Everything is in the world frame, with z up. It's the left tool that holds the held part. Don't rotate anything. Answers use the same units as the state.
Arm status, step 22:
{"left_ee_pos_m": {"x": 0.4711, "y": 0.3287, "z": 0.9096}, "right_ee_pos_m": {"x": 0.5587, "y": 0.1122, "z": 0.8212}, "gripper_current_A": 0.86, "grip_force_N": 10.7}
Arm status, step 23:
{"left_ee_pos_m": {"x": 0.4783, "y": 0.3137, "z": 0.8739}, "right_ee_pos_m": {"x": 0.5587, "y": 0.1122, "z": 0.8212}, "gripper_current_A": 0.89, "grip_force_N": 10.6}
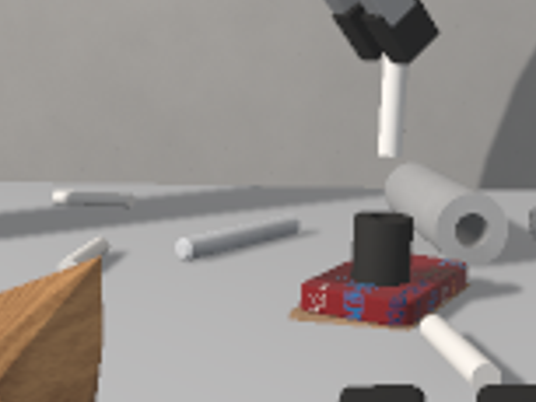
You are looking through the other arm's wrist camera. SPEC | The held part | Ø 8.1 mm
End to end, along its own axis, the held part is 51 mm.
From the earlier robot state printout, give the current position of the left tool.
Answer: {"x": 0.4783, "y": 0.3137, "z": 0.8739}
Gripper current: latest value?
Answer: 0.89 A
